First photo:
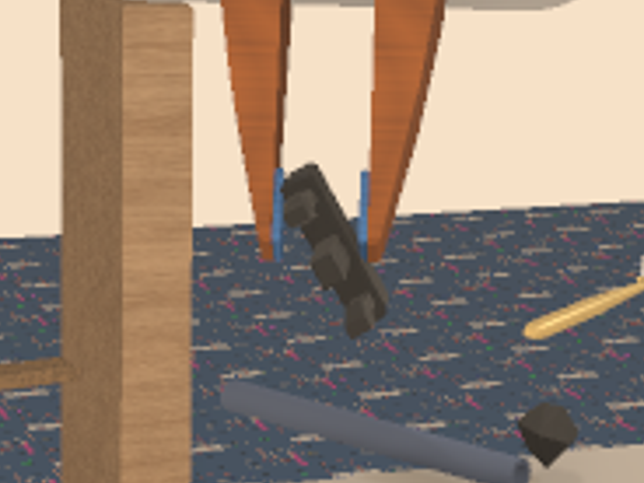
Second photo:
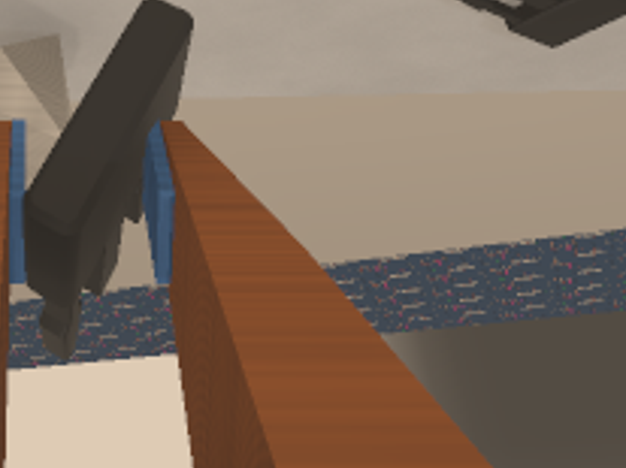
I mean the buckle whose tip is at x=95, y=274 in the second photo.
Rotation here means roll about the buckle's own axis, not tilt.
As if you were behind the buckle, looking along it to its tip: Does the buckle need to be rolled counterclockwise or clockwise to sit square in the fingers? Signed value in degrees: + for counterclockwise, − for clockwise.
30
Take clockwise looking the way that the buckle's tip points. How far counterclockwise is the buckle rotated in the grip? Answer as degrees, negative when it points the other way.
-30
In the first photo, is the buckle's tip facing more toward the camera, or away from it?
Toward
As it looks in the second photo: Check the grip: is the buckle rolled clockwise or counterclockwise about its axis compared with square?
Clockwise
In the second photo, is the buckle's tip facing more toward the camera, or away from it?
Away
